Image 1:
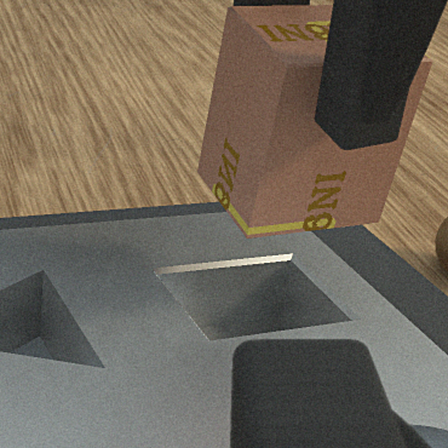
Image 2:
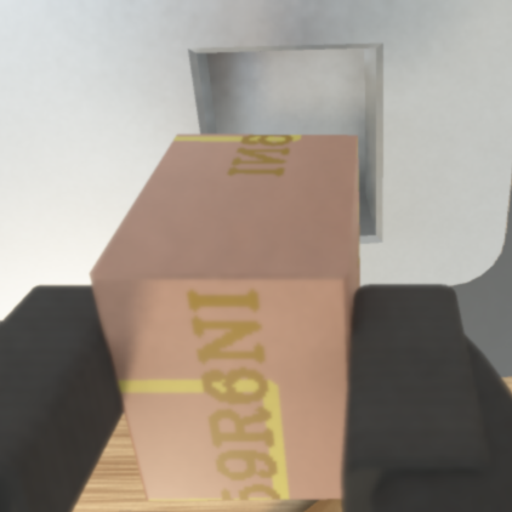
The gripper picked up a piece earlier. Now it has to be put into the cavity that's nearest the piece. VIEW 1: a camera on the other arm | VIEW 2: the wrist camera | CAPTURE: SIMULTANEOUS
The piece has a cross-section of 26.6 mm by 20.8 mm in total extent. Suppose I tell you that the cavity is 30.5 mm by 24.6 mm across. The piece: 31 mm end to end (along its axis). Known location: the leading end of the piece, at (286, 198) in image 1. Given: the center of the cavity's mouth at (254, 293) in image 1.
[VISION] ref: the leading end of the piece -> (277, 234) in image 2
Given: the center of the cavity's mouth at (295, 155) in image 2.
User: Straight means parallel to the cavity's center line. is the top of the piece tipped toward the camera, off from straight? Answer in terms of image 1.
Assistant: yes
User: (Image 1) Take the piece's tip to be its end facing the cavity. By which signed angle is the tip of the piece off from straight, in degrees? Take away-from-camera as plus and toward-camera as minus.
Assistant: +7°
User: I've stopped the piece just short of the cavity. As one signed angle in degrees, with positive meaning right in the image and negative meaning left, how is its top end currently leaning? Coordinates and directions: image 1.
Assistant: 3°
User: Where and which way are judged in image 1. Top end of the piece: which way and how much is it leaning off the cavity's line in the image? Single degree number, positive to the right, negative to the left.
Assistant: 3°
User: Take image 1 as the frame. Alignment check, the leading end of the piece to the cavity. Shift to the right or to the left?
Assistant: left
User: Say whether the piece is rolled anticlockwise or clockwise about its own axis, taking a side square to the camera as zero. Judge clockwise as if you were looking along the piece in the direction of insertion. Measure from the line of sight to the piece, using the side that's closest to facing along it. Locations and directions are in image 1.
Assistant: anticlockwise
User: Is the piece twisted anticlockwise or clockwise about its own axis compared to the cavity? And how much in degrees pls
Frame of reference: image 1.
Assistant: 0°
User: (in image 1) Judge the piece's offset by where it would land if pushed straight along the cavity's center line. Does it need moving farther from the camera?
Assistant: Yes.
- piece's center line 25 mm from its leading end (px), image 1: (320, 69)
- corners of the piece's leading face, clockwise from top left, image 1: (196, 173), (322, 162), (378, 224), (246, 240)
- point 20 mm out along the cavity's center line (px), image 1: (272, 199)
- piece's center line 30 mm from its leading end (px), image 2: (238, 391)
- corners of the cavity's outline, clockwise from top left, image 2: (195, 55), (376, 50), (377, 238), (223, 248)
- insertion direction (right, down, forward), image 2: [-0.16, -0.56, 0.81]
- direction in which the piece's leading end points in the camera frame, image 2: [-0.03, -0.54, 0.84]
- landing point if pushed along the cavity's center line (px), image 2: (274, 162)
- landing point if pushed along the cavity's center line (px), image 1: (266, 301)
